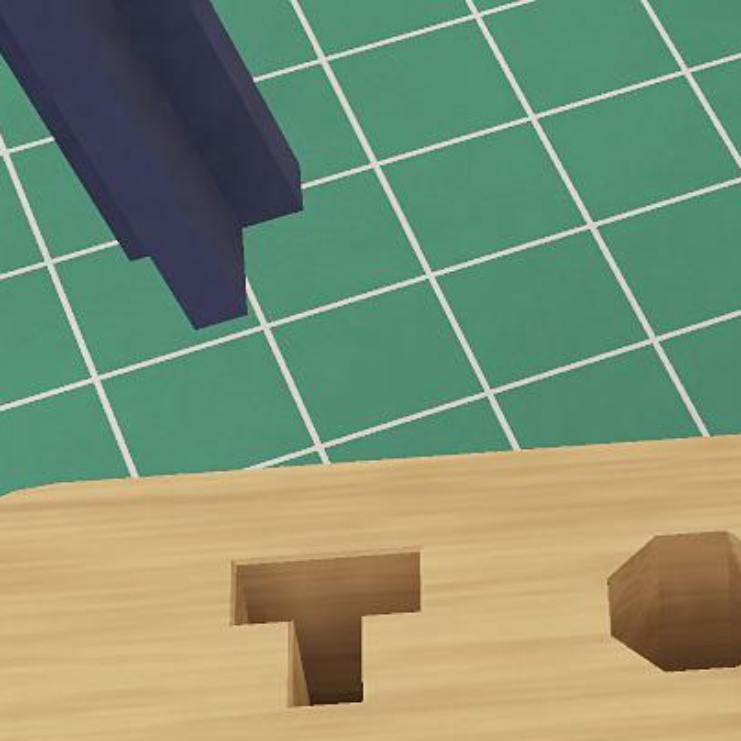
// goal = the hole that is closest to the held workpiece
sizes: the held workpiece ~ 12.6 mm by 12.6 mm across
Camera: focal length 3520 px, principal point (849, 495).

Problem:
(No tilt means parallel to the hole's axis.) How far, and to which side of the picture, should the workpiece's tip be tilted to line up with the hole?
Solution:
14.0° to the left
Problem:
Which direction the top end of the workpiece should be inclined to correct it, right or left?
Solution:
It should be inclined to the right.
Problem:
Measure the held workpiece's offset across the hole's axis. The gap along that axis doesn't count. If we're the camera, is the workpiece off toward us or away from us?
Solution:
away from us
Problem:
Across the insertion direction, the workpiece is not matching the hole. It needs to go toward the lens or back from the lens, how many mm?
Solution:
Toward the lens, 3.6 mm.
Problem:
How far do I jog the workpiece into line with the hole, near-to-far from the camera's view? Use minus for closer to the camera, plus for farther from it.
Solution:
-3.6 mm
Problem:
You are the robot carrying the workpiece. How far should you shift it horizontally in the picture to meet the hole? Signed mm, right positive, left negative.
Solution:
+2.4 mm
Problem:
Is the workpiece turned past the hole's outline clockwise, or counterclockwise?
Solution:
counterclockwise
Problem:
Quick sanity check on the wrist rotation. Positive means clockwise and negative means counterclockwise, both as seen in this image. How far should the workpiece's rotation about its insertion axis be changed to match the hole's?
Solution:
3.6°
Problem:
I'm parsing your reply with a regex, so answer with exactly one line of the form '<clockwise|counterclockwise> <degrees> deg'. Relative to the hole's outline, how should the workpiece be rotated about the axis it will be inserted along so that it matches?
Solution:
clockwise 3.6 deg
